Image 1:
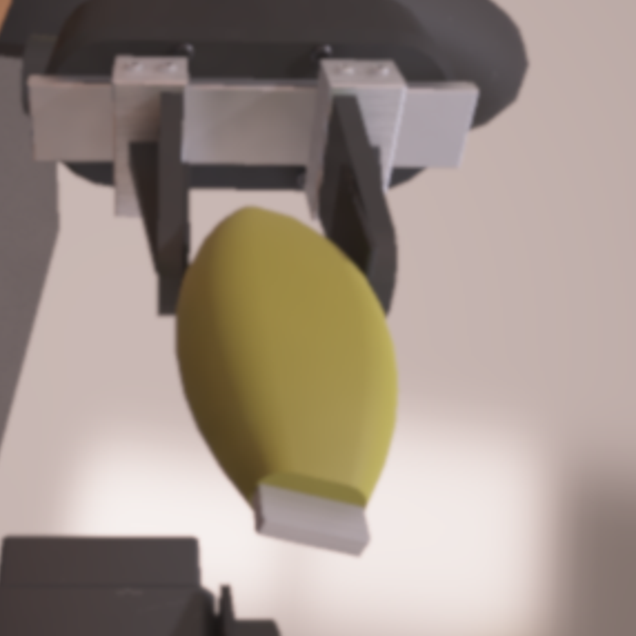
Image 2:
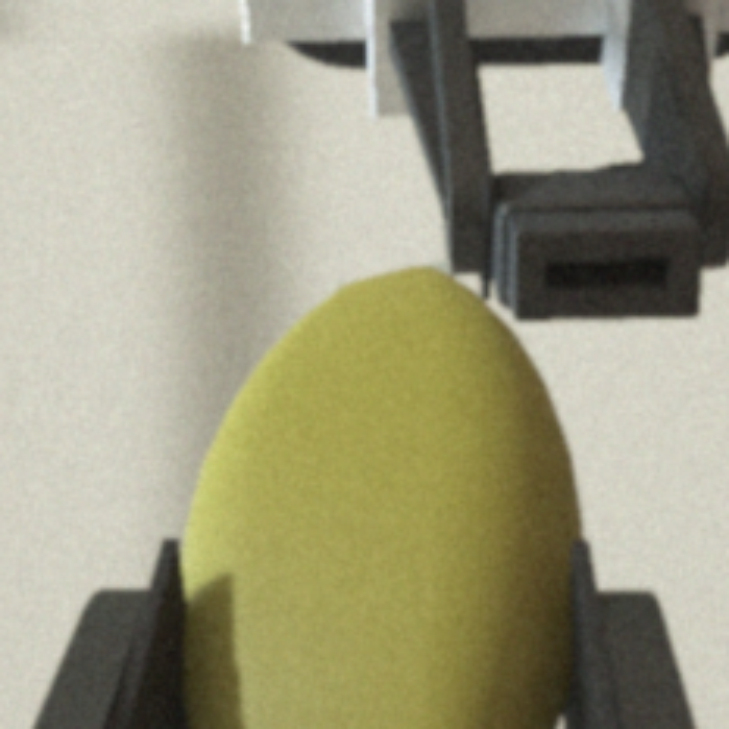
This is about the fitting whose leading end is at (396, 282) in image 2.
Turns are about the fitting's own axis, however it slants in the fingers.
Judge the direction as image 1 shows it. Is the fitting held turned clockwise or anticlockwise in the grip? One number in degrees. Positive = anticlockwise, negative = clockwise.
-16

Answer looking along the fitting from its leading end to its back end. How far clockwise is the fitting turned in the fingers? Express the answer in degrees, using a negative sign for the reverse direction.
16

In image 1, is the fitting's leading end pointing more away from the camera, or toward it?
toward

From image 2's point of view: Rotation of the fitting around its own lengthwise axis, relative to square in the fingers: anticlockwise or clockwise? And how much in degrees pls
anticlockwise, 16°
